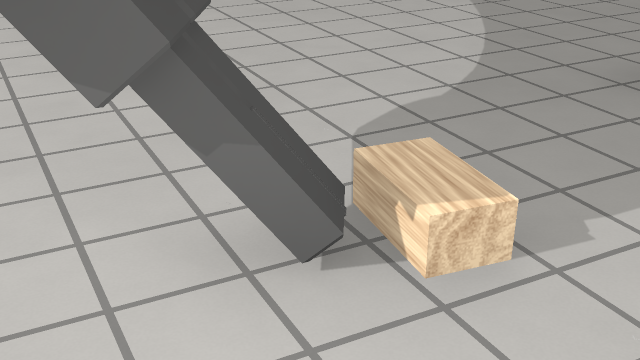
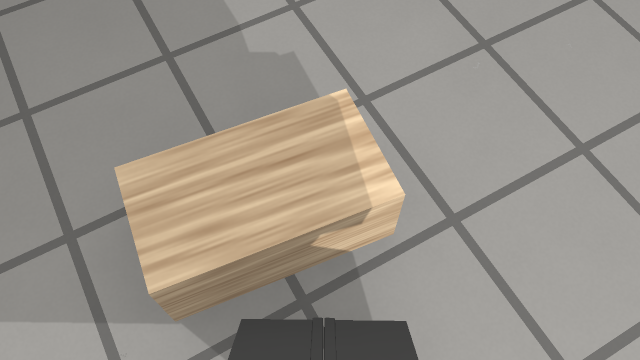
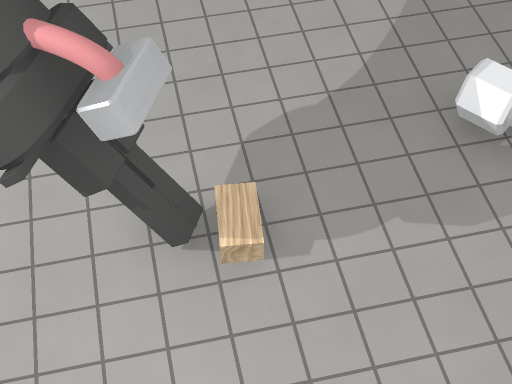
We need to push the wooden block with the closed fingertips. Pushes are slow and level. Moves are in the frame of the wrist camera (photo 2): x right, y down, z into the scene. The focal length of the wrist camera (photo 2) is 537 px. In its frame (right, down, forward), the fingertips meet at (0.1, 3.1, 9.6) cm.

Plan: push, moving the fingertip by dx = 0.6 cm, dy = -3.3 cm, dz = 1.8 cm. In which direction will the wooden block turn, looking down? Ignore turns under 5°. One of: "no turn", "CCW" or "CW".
CCW

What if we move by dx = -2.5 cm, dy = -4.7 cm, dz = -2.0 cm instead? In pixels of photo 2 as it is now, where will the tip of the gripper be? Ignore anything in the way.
(146, 64)
